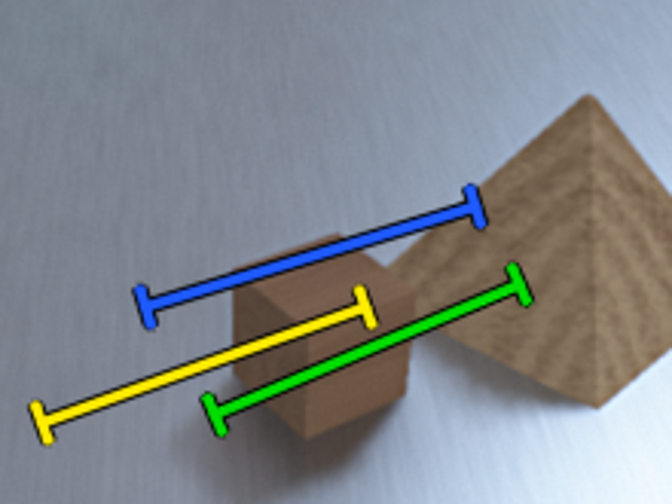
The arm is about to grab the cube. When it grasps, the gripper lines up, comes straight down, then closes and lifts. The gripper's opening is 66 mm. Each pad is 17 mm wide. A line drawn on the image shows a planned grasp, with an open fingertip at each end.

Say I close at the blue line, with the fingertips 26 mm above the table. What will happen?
The fingers miss it, and close on air.
